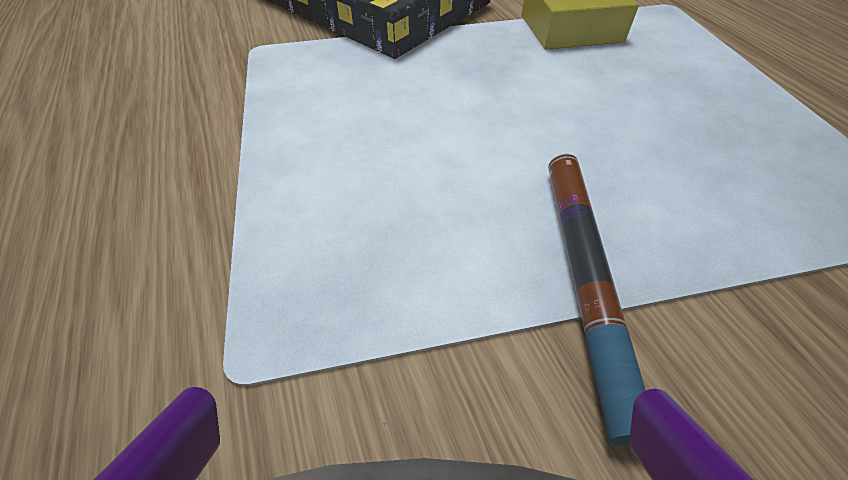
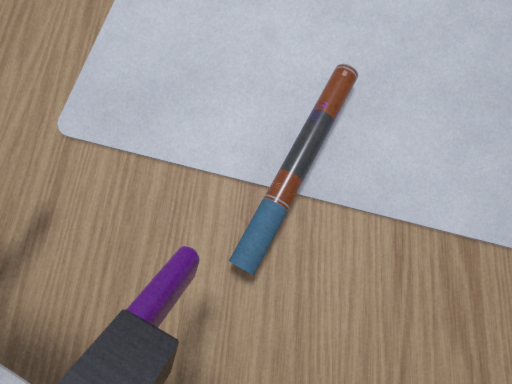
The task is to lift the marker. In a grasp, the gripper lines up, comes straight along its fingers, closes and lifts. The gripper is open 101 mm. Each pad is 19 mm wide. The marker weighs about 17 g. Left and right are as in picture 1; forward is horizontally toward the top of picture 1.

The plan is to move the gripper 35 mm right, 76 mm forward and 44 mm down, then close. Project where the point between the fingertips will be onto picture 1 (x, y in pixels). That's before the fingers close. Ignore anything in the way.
[503, 266]

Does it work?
Yes.

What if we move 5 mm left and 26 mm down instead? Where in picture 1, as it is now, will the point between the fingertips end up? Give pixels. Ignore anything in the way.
[407, 443]

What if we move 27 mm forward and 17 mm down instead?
[424, 346]

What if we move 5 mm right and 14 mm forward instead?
[443, 362]

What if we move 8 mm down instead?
[424, 427]
